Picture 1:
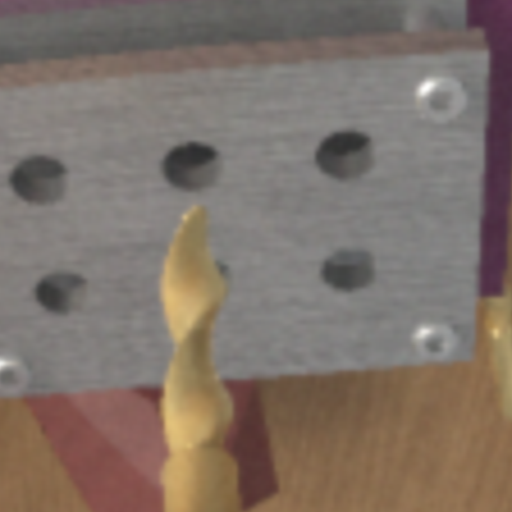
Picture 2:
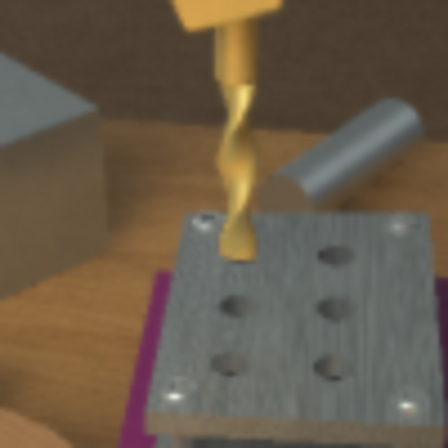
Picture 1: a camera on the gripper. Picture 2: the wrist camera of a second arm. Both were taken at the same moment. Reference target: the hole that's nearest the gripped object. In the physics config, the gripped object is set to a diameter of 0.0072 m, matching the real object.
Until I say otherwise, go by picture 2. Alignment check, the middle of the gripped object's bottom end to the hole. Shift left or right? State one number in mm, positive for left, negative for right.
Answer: 0
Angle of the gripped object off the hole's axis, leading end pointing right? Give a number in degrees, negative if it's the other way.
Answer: 0
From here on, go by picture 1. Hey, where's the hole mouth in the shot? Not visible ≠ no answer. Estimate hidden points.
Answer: x=192, y=167
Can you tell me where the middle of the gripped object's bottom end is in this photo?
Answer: x=194, y=229
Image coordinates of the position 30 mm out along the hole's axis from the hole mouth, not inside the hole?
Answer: x=196, y=341
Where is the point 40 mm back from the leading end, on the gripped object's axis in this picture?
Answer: x=201, y=500
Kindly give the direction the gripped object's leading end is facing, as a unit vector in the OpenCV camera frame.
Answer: [-0.09, -0.72, 0.68]
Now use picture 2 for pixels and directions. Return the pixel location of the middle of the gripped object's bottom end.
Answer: x=237, y=255
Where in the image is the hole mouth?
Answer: x=237, y=305
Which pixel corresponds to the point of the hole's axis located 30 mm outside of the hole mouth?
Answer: x=237, y=169
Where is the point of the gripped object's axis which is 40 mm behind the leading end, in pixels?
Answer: x=237, y=55
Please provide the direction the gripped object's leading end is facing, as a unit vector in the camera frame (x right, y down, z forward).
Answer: [0.12, 0.77, 0.62]
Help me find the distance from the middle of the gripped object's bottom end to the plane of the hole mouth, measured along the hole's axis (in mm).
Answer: 12 mm
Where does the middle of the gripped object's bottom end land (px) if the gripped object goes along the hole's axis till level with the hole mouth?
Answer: x=237, y=305
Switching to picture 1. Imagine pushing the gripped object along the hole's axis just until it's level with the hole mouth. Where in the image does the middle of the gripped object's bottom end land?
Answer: x=193, y=167
